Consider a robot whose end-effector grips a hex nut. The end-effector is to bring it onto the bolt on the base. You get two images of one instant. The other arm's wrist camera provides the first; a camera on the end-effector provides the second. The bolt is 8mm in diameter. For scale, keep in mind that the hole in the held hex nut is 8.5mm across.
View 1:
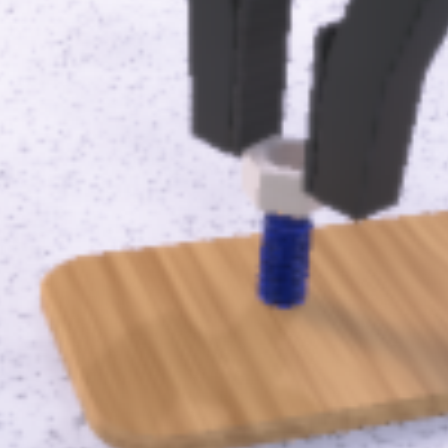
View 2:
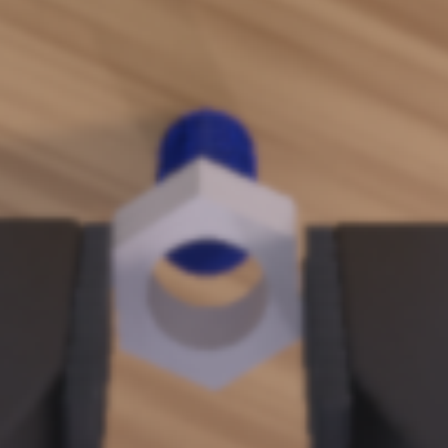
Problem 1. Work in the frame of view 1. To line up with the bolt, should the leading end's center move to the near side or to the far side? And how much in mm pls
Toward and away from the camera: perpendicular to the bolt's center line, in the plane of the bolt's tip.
0 mm
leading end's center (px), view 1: x=288, y=196
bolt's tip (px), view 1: x=287, y=218
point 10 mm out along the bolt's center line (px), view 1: x=292, y=160
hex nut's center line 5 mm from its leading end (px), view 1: x=291, y=166
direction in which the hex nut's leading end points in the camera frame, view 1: [-0.05, 0.84, 0.54]
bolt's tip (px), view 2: x=206, y=230
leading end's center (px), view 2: x=208, y=252
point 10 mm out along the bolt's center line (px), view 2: x=205, y=290
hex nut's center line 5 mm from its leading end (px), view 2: x=207, y=282
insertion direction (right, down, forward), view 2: [0.00, -0.24, 0.97]
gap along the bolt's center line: 4 mm
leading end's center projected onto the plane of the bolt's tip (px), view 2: x=208, y=229
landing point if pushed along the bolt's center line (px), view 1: x=286, y=217

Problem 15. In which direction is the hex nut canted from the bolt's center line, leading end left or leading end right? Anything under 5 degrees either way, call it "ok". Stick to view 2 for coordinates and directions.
ok
